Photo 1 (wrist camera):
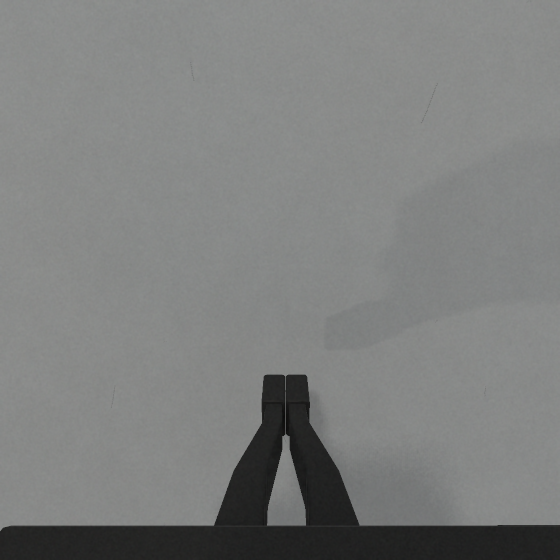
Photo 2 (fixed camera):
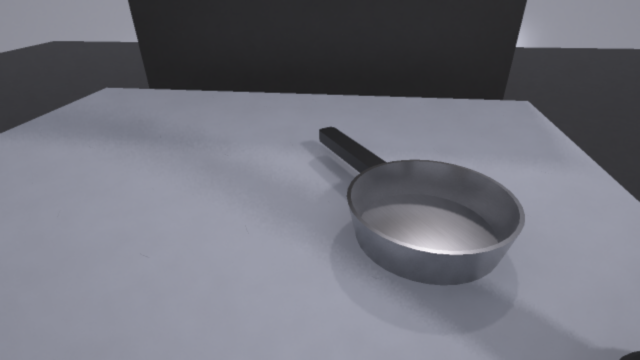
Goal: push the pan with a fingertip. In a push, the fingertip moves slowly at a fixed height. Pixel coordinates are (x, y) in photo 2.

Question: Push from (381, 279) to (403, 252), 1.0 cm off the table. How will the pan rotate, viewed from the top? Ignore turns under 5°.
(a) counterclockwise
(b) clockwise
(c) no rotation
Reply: c
